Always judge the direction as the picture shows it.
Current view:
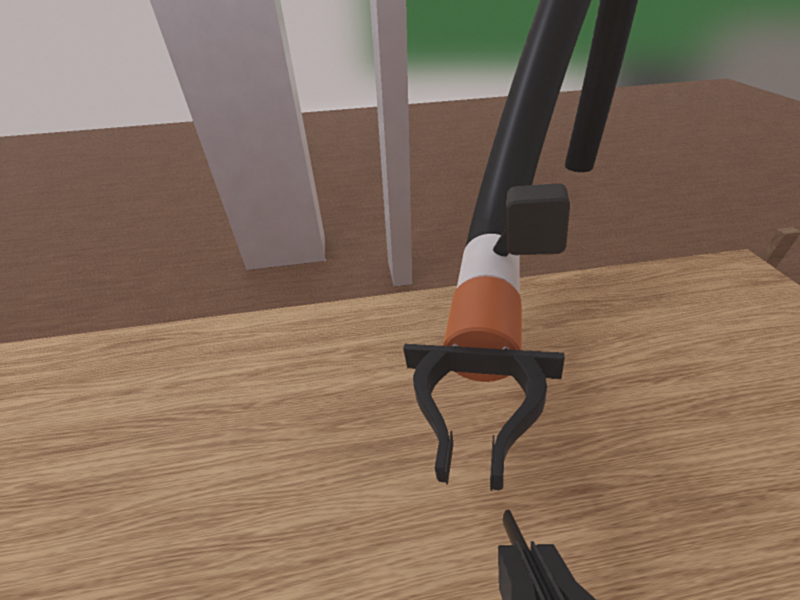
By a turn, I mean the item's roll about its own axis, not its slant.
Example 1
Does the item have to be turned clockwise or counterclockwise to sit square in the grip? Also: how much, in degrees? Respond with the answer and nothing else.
counterclockwise, 3°
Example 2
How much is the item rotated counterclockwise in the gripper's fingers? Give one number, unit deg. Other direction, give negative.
-3
